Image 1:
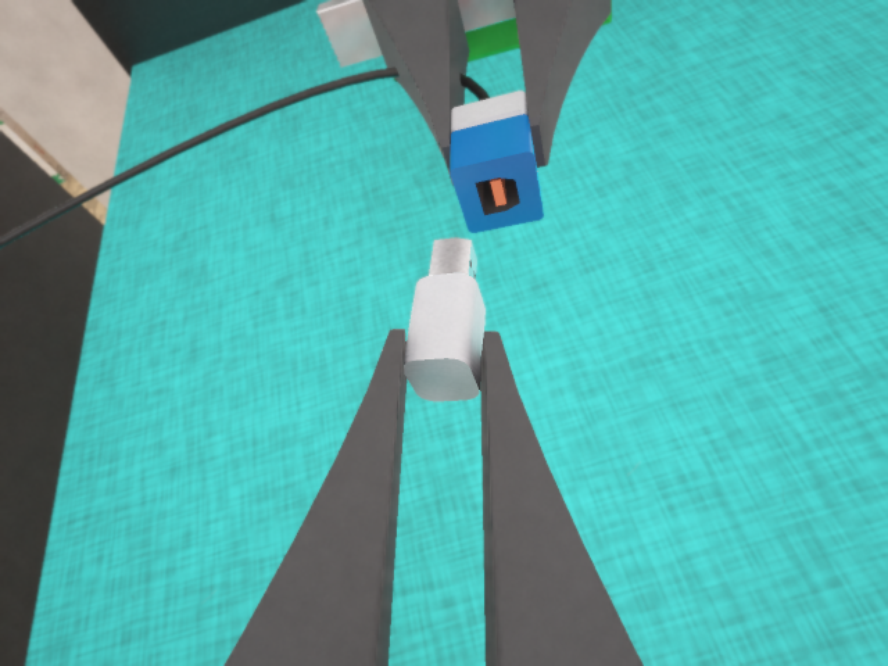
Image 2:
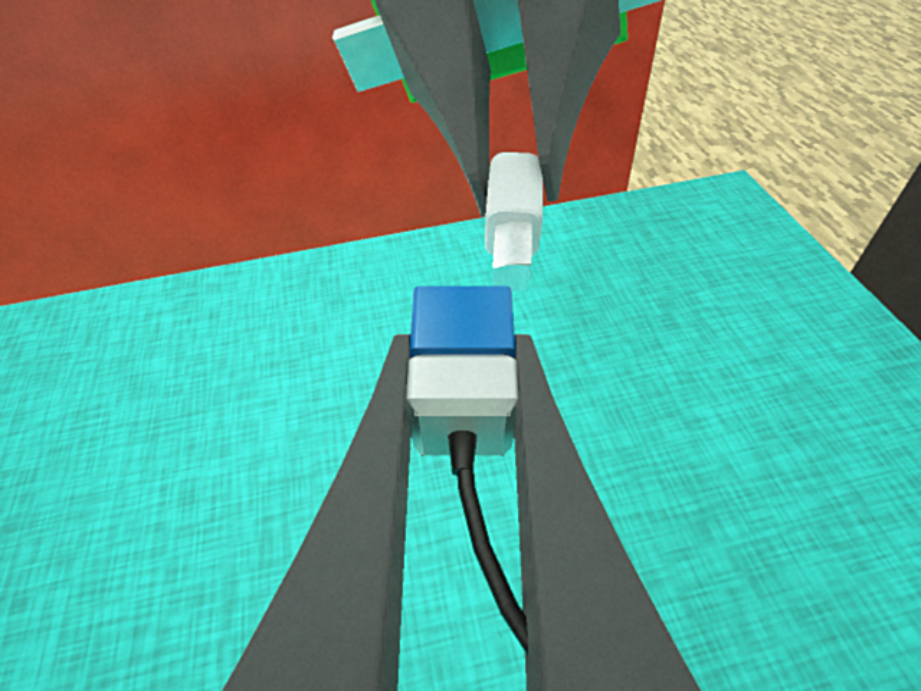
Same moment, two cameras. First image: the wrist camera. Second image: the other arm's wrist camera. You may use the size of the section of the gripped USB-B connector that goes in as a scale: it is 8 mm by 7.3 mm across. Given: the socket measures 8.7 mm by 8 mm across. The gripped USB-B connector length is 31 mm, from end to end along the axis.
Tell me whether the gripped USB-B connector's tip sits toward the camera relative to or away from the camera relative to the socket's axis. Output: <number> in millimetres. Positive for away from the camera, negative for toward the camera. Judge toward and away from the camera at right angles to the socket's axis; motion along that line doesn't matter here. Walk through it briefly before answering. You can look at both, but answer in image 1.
Image 1: tip at x=456, y=251, socket at x=498, y=195
Image 2: tip at x=510, y=278, socket at x=462, y=318
Let g be the gap along the axis, d the offset away from image 1's camera, and s the offset to the right in image 1
s ≈ -8.8 mm
In image 1 it looks 10.1 mm out along the axis: 0.62 g + 0.78 d + 0.05 s = 10.1
In image 2 it looks 8.0 mm out along the axis: 0.77 g - 0.62 d - 0.13 s = 8.0
Solving: g = 12.1 mm, d = 3.9 mm
Answer: +3.9

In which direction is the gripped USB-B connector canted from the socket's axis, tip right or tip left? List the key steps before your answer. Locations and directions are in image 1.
Tip at x=456, y=251
30 mm back along its center line: x=442, y=377
If it were straight, that would be at x=455, y=376
The difference has a component of 13.8 px left
At about 5.85 px/mm, that's 13.8 / 5.85 = 2.4 mm
Its tail end leans asin(2.4 / 30) = 5° that way, so its tip points right
Answer: Right
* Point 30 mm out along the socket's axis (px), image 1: x=505, y=305
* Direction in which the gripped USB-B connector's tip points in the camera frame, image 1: [0.09, -0.82, 0.56]
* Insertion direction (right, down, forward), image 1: [0.02, -0.81, 0.58]
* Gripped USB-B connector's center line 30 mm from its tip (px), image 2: x=515, y=181
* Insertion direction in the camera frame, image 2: [0.00, 0.82, -0.57]
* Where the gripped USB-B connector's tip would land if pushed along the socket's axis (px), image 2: x=514, y=325
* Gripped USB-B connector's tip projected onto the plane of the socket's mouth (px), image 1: x=457, y=212
